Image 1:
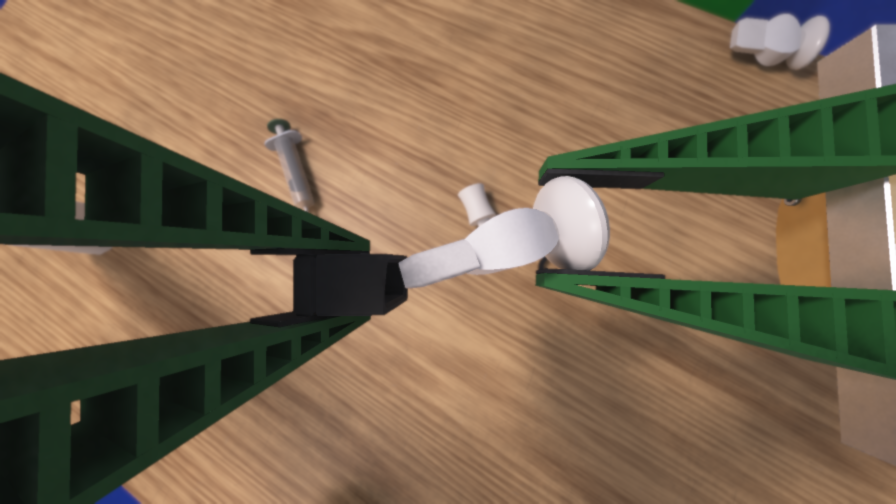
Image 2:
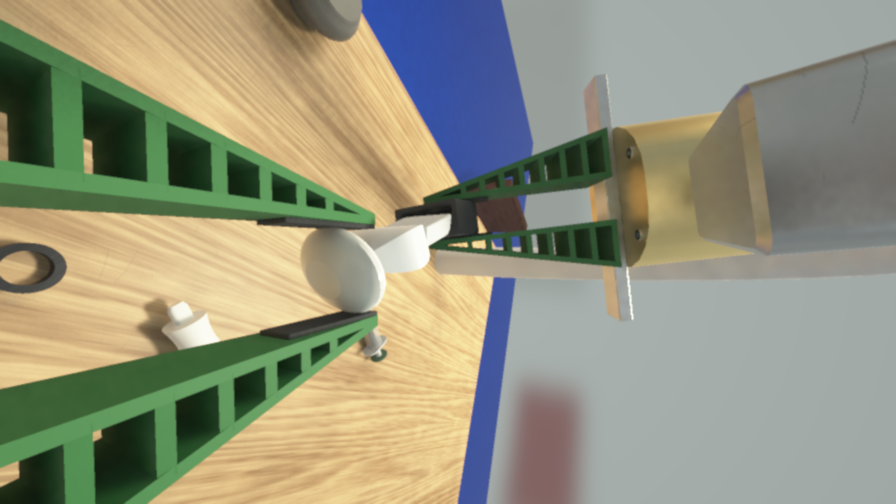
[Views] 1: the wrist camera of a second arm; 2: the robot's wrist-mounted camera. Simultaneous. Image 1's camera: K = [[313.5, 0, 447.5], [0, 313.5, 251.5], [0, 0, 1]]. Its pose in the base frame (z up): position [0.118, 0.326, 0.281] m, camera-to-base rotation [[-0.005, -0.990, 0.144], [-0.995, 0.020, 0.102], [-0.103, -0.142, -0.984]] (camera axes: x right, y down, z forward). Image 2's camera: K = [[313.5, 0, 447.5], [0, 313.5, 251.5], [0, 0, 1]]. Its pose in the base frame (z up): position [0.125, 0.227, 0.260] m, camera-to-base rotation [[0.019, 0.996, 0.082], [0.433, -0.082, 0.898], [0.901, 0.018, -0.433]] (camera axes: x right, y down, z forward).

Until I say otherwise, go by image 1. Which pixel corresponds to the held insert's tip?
[404, 276]
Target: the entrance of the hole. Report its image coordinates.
[397, 280]
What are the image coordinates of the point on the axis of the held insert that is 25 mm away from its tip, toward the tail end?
[487, 250]
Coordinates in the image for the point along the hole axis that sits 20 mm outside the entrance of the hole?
[464, 280]
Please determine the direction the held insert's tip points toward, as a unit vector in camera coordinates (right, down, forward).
[-0.95, 0.29, -0.11]
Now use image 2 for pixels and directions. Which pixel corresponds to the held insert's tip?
[432, 223]
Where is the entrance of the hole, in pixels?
[425, 221]
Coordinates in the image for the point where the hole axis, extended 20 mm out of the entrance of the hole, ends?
[398, 221]
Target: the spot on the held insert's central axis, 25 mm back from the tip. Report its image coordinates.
[393, 243]
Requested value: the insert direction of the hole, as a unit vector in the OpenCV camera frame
[0.47, -0.08, 0.88]
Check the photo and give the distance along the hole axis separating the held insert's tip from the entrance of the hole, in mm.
3.3
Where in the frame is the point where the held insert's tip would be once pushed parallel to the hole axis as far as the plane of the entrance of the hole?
[436, 223]
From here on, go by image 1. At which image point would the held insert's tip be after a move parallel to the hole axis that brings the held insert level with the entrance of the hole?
[392, 276]
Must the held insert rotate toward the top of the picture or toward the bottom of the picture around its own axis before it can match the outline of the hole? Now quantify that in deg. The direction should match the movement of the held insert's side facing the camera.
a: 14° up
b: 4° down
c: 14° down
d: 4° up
b
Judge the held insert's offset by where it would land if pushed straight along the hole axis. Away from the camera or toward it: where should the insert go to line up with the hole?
Away from it
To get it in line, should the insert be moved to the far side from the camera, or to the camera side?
To the far side from the camera, 6.0 mm.
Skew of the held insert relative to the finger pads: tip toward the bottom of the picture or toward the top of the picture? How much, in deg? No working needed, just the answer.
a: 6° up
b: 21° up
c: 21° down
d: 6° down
c
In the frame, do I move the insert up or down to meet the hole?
down
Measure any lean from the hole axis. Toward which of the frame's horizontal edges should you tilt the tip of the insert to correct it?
Toward the top edge
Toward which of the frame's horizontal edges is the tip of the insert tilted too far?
Toward the bottom edge
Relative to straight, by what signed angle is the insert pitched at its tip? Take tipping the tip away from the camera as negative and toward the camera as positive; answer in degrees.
+9°
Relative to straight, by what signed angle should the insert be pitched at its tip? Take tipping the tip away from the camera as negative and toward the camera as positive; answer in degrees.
-9°
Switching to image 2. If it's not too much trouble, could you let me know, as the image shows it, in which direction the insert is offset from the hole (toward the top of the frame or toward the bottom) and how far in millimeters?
Toward the bottom of the frame, 0.6 mm
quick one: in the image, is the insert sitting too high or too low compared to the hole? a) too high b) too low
b
